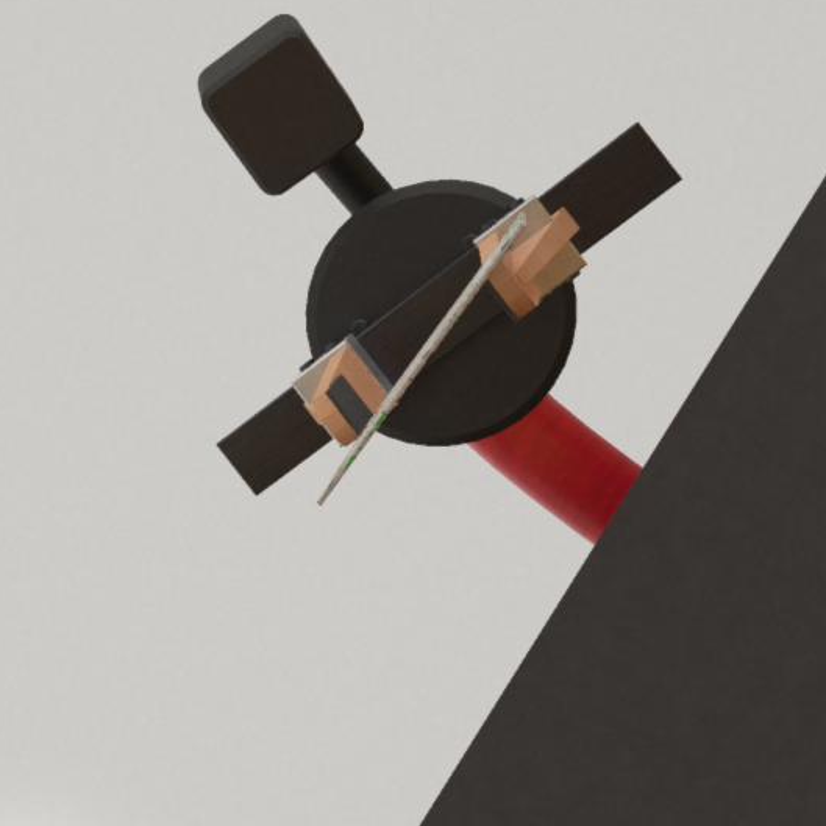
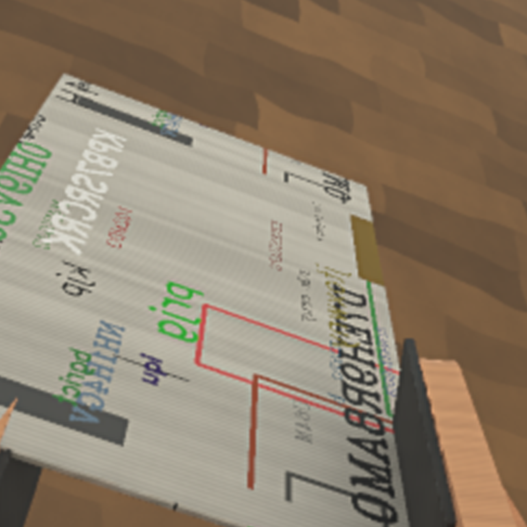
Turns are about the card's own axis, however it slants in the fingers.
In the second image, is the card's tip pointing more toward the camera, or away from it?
Away
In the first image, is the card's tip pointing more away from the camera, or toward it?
Toward
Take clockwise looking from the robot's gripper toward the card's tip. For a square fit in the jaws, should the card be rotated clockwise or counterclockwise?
Counterclockwise
